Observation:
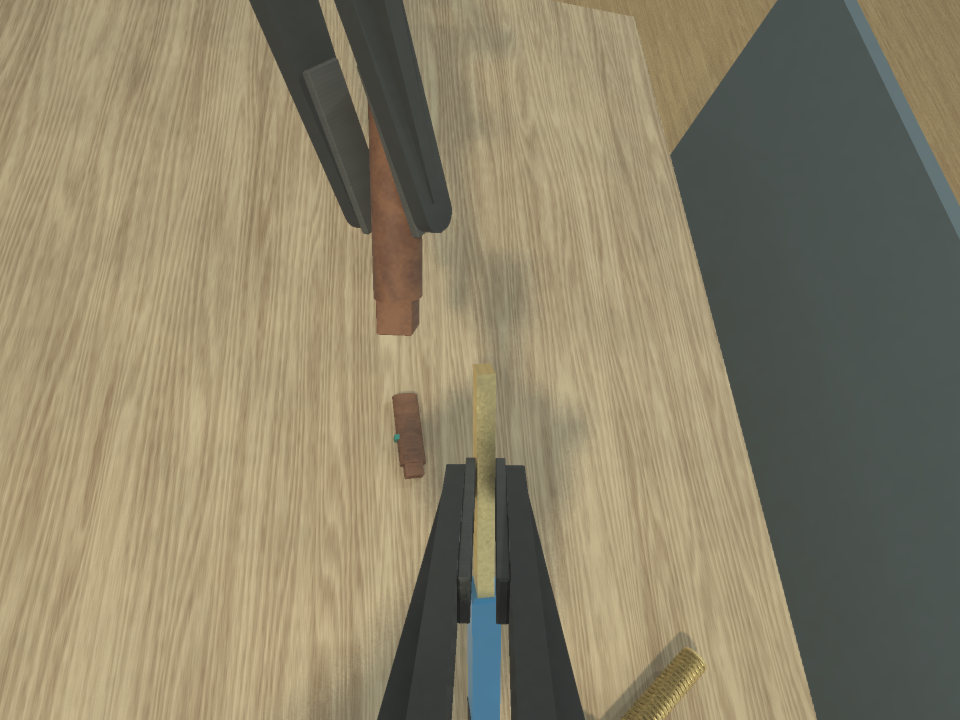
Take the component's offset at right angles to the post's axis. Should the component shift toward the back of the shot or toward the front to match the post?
Toward the front
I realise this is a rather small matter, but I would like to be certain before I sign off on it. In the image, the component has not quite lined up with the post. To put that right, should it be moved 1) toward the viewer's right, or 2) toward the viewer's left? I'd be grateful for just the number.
1
